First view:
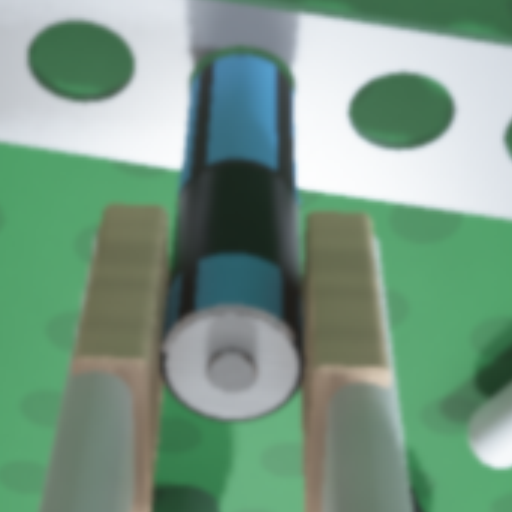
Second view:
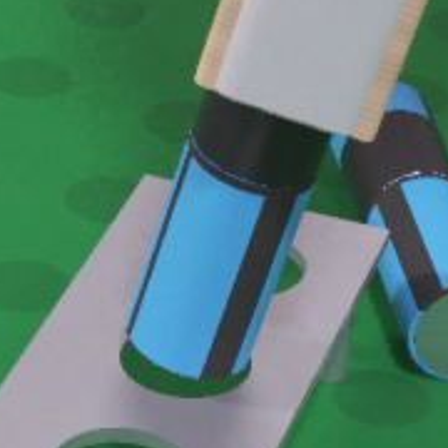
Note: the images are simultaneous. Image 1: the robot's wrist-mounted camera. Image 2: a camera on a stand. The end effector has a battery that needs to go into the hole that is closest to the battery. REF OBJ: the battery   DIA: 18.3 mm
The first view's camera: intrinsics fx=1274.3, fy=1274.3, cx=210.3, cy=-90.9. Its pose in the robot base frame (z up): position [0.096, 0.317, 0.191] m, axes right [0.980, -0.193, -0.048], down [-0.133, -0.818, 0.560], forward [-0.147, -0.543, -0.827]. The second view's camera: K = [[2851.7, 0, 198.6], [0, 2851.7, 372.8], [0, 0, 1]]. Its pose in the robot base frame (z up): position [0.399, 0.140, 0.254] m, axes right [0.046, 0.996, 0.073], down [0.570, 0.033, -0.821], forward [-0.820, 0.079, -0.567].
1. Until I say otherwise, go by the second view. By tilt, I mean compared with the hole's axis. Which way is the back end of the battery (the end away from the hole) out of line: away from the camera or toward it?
Toward it
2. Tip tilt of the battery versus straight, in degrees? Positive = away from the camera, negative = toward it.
+2°
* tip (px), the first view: (241, 100)
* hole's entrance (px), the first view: (242, 87)
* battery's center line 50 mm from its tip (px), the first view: (234, 289)
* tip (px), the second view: (186, 340)
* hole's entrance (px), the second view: (185, 359)
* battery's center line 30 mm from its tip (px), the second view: (248, 169)
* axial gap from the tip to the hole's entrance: 3 mm
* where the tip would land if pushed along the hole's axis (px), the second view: (185, 359)
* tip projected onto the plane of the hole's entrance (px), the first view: (242, 87)
